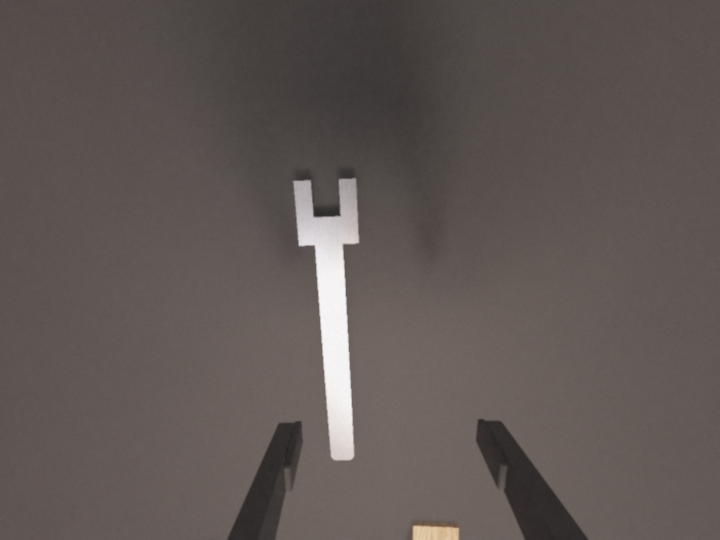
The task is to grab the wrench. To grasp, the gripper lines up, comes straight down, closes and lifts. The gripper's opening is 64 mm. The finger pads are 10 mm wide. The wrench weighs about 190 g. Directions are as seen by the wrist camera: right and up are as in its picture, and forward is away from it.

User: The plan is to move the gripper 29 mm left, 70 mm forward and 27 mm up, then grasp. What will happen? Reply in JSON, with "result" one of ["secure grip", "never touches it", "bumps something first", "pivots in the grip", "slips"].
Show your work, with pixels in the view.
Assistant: Open fingertips: (274, 325) and (384, 323)
Their height above the table: 4 mm
Way in: clear.
The fingers overlap it by 4 mm from their tips.
Width at the pads: 14 mm
Once gripped, the pads press on it head-on.
Weight: about 190 g
Center of mass: (334, 320), 3 mm horizontally from the middle of where it's gripped
The pads can hold that.
Answer: {"result": "secure grip"}

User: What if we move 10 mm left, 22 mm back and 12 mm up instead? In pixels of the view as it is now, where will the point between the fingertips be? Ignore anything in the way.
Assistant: (362, 427)

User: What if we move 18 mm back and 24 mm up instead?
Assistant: (394, 381)

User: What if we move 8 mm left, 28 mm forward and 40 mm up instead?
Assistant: (365, 313)

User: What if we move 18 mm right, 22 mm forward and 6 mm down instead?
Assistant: (425, 418)

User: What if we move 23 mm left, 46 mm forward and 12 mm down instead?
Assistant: (336, 409)

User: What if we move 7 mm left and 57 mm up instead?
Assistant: (370, 275)

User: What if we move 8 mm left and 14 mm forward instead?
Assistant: (366, 413)
